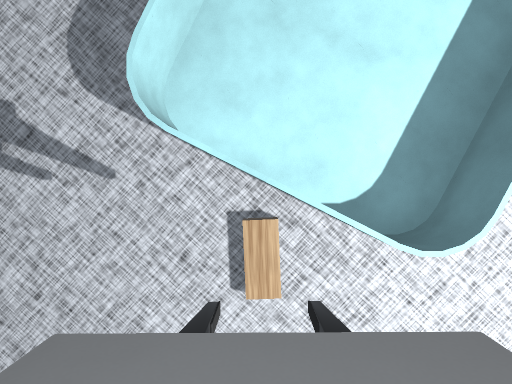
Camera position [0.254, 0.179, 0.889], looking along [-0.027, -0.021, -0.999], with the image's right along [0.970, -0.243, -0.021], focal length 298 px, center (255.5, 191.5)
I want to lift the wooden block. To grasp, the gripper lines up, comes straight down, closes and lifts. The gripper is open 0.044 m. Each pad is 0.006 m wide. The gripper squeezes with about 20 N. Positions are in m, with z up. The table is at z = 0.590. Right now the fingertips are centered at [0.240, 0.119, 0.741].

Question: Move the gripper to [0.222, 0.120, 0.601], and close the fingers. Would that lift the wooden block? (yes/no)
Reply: no

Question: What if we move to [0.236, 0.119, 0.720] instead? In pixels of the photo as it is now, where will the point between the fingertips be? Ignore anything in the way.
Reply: [257, 293]

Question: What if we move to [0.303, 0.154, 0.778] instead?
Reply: [406, 217]

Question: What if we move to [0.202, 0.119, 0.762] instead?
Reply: [180, 346]

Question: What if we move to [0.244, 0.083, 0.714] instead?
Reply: [286, 344]

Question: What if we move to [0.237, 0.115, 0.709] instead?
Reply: [261, 293]

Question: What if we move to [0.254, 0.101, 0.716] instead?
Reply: [293, 313]

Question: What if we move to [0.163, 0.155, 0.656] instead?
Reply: [157, 242]

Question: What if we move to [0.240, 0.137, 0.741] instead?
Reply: [255, 272]
